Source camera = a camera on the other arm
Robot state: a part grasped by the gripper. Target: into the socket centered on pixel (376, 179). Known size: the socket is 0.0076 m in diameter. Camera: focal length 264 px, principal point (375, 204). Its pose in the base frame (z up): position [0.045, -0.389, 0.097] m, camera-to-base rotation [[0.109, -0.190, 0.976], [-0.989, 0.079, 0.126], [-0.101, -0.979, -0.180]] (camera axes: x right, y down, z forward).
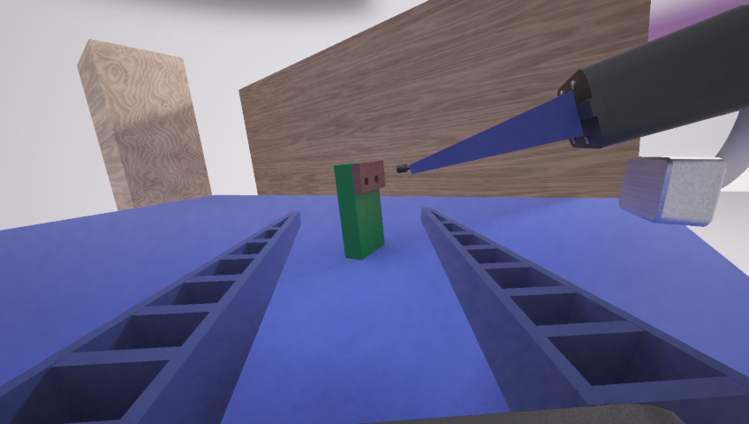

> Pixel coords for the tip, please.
(398, 169)

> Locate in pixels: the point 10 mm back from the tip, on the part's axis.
(408, 167)

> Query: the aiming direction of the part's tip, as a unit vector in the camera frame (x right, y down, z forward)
[-0.85, 0.03, 0.53]

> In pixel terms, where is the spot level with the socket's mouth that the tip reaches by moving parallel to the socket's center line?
(370, 171)

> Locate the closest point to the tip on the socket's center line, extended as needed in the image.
(403, 177)

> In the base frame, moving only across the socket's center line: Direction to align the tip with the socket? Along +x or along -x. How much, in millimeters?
+x, 8.1 mm

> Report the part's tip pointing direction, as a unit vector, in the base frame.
[0.42, 0.91, -0.04]

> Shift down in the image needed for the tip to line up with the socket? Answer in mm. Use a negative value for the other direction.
8.2

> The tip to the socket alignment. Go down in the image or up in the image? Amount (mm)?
down, 8.2 mm

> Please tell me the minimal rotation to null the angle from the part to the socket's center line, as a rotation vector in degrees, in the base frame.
[2, -1, 1]

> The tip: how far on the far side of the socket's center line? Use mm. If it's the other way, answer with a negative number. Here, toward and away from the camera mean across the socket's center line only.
-9.6

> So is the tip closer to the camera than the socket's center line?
yes

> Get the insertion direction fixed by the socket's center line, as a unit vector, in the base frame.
[0.41, 0.91, 0.00]

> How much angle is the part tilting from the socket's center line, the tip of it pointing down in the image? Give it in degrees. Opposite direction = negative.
2

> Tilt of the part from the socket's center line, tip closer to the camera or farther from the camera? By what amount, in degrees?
Hard to tell from this view: somewhere between 7° closer and 30° farther. I'd look again from closer, or from another side.
